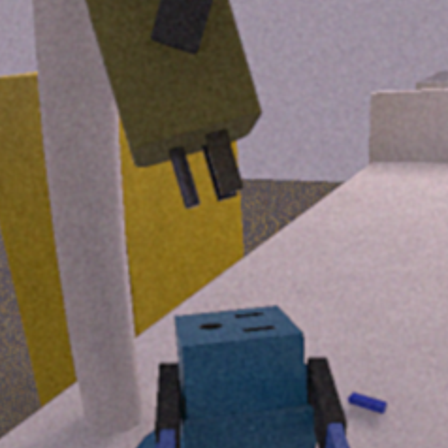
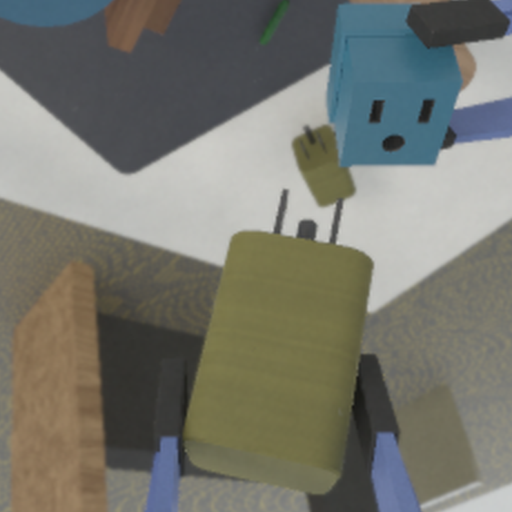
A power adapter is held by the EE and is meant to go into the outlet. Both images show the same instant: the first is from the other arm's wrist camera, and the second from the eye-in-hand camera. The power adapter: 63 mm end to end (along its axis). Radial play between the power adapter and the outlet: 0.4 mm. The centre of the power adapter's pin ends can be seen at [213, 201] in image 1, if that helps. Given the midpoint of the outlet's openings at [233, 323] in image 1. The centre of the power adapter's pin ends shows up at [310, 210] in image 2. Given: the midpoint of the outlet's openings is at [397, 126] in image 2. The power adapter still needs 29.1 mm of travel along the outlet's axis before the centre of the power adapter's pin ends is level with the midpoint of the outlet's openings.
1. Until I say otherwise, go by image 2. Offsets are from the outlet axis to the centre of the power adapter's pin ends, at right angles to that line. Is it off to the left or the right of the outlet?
left
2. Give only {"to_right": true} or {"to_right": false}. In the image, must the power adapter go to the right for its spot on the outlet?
{"to_right": true}
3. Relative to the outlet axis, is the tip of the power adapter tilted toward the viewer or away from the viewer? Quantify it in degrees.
8° toward
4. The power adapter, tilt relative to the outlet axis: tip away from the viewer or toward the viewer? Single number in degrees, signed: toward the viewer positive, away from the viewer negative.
8
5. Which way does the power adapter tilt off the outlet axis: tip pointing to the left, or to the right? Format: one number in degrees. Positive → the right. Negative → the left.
15
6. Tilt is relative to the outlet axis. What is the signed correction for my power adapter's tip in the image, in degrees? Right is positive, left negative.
-15°
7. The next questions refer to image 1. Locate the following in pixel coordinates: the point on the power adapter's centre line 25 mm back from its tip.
[187, 115]
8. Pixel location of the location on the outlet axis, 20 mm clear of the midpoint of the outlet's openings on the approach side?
[228, 245]
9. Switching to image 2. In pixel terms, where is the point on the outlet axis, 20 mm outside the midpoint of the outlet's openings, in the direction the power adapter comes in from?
[408, 182]
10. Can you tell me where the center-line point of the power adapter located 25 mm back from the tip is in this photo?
[291, 304]
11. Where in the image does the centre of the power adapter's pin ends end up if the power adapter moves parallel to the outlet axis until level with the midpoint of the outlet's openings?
[303, 127]
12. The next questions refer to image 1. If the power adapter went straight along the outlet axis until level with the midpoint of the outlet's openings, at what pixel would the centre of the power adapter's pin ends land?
[220, 300]
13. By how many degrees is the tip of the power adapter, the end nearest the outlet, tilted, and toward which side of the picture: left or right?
13° to the right
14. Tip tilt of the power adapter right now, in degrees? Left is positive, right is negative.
-13°
